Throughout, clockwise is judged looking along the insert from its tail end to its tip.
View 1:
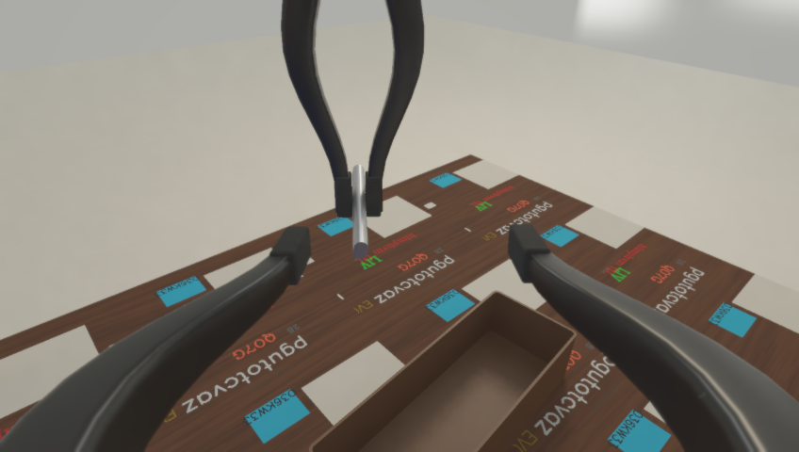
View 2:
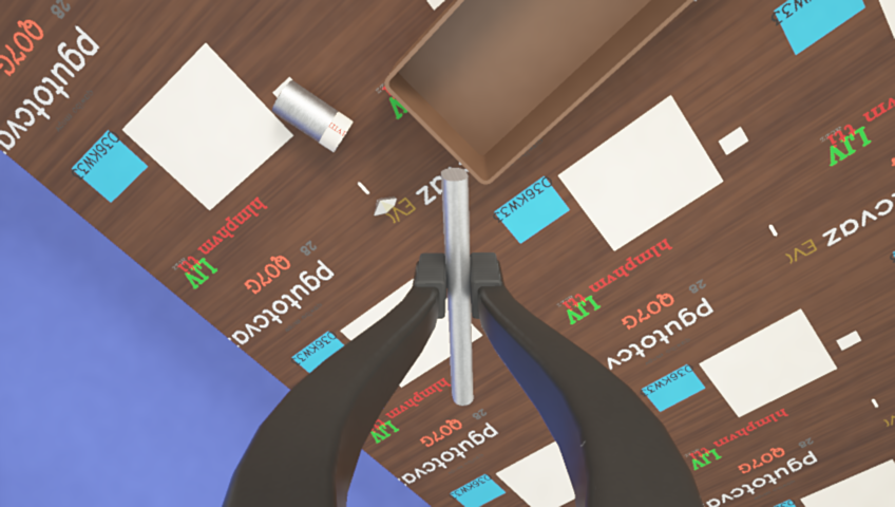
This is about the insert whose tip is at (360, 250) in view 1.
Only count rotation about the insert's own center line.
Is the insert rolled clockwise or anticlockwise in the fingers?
anticlockwise

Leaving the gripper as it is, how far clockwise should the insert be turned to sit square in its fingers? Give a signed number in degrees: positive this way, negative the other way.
+9.8
